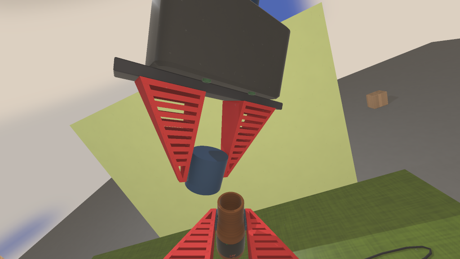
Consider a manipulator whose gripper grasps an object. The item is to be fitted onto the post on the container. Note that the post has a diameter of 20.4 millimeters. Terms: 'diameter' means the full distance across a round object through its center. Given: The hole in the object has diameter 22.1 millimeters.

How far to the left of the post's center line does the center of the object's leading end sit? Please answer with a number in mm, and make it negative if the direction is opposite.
20
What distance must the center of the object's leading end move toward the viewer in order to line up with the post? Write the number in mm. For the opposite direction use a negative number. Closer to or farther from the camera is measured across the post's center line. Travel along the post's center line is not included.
5
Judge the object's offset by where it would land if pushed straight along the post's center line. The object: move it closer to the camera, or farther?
Closer
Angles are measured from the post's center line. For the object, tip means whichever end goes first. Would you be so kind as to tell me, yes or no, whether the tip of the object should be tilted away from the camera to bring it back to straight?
Yes
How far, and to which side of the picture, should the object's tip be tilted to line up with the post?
15° to the right
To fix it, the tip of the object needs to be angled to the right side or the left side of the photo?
It needs to be angled to the right side.
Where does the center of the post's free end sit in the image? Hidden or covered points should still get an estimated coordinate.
(230, 201)
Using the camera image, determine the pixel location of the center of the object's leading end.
(202, 184)
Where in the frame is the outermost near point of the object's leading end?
(202, 195)
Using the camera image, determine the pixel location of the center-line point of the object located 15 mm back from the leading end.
(207, 165)
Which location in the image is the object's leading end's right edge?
(220, 186)
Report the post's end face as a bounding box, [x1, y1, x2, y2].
[217, 191, 243, 211]
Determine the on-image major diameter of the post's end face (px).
26
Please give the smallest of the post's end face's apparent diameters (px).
20
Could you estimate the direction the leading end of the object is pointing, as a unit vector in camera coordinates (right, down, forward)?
[-0.24, 0.95, 0.21]
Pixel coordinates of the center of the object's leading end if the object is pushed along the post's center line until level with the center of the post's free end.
(204, 198)
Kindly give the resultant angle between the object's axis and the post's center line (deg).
17
